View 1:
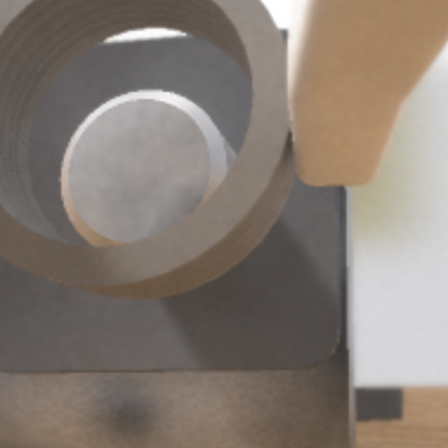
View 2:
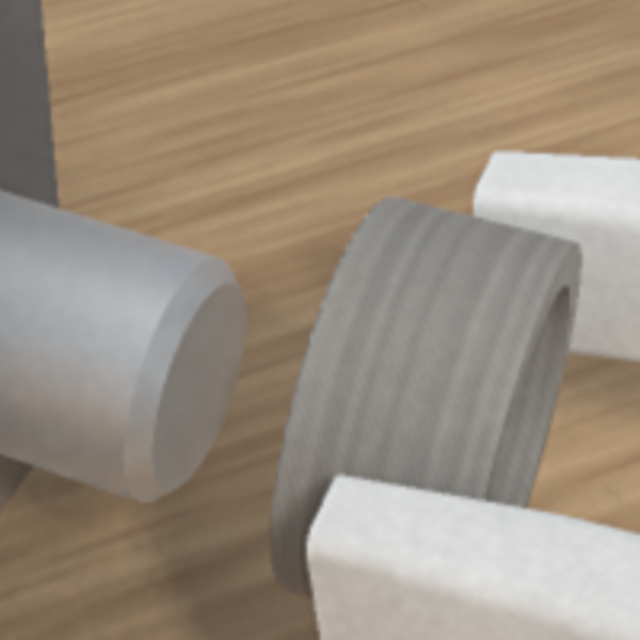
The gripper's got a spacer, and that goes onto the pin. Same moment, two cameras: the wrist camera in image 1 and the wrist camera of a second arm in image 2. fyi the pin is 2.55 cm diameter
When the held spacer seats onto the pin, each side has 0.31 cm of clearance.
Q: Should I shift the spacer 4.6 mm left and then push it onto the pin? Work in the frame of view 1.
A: Not yet. Swing the spacer's rear end 3° left, pivoting on its leading end. Then make that move, and push it straight on.

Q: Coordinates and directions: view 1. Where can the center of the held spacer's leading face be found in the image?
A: x=143, y=143

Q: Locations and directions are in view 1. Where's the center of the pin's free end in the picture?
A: x=137, y=170

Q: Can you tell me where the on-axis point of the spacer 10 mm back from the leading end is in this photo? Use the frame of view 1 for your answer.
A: x=124, y=122

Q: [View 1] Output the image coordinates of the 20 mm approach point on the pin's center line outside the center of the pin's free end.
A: x=91, y=134

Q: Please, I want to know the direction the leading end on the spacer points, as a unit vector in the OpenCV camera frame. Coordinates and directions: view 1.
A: [0.00, 0.00, 1.00]

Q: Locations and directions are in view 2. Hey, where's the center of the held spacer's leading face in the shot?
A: x=340, y=394

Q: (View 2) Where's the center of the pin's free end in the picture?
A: x=201, y=387

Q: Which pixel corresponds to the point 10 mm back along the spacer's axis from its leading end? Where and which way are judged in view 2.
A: x=437, y=421

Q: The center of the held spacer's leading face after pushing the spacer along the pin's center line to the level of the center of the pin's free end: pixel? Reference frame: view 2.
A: x=220, y=356

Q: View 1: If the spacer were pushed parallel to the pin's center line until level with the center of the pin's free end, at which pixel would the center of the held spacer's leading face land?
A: x=168, y=166

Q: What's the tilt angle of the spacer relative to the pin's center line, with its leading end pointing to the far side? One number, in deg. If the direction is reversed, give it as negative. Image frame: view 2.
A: -2

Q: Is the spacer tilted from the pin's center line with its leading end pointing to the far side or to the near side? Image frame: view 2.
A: Near side
